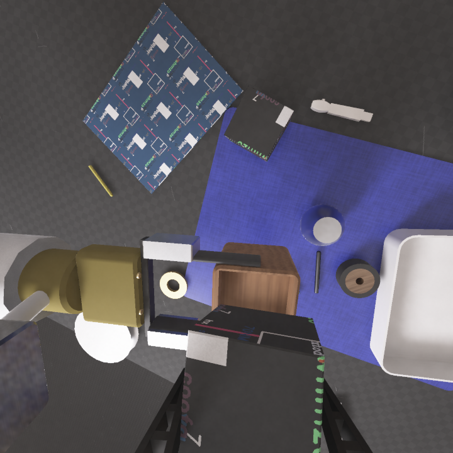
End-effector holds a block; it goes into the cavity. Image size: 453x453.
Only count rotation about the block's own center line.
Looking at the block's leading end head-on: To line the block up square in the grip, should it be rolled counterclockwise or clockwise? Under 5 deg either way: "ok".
ok
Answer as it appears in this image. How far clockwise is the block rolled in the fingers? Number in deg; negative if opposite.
+3.6
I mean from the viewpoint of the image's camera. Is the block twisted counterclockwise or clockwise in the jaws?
clockwise
